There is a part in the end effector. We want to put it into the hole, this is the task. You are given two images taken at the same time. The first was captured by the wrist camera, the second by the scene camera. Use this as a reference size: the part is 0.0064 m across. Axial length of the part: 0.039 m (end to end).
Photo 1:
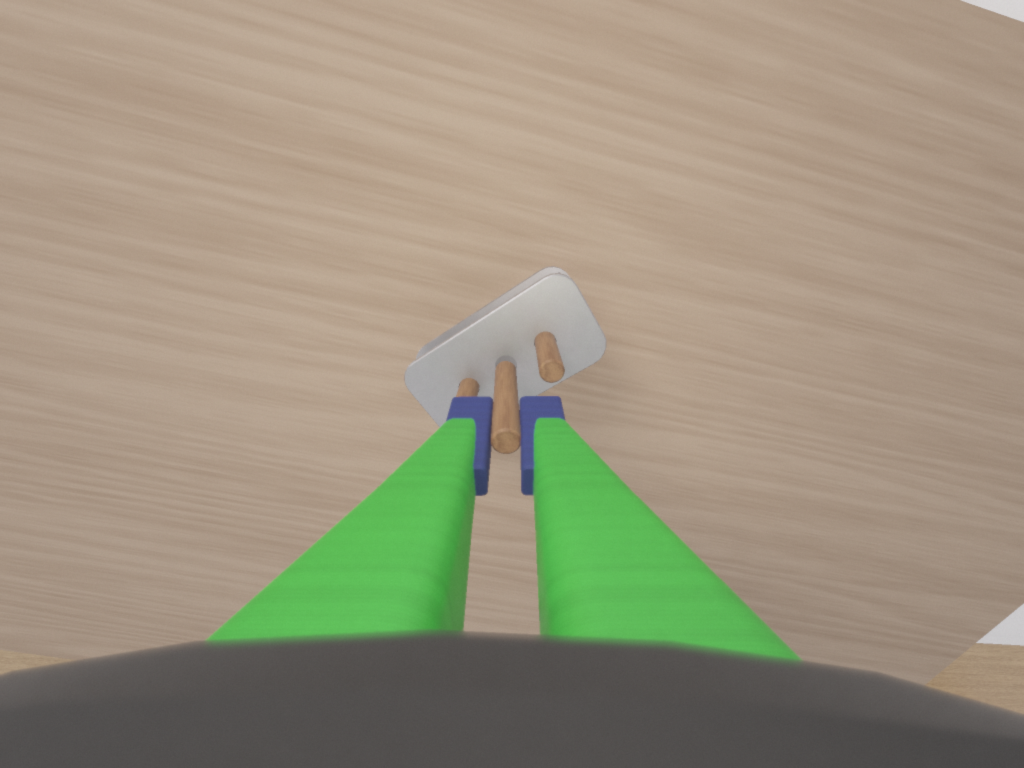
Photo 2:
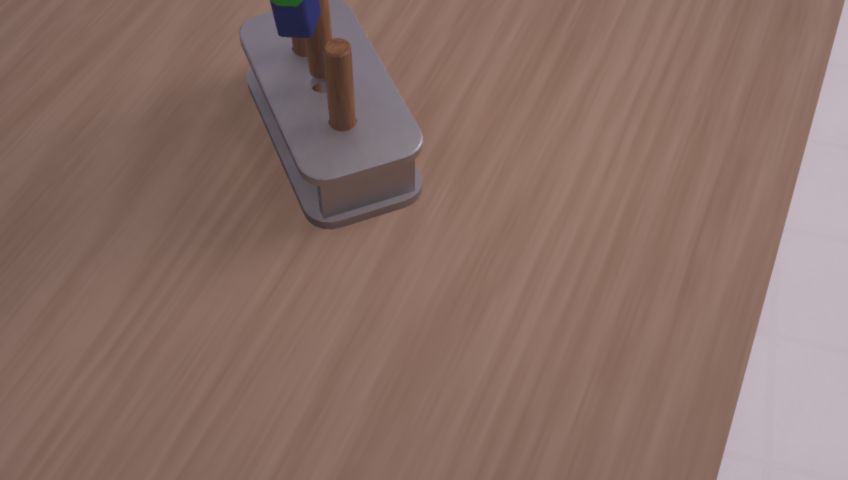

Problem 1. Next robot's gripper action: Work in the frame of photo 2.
It's lined up and straight, so slide it straight in.
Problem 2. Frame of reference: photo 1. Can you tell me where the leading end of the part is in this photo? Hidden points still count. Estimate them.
(505, 370)
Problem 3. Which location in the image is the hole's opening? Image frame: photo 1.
(506, 365)
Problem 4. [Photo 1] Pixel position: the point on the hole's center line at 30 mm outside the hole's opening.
(503, 411)
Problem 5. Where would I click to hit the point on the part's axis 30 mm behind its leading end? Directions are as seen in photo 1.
(506, 419)
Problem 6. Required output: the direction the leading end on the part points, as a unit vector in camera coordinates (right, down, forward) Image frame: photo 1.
[-0.02, -0.41, 0.91]
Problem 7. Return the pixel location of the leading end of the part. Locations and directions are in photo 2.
(322, 71)
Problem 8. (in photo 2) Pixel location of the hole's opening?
(323, 83)
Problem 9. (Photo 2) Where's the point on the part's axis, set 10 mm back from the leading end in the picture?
(319, 40)
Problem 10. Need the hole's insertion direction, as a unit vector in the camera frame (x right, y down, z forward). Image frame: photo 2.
[-0.01, 0.62, 0.79]
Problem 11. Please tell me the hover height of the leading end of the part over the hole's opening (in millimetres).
4.0 mm
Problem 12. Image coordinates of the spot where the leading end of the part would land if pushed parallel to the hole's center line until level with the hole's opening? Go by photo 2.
(323, 83)
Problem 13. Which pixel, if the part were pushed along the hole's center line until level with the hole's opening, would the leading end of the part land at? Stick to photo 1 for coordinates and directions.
(506, 365)
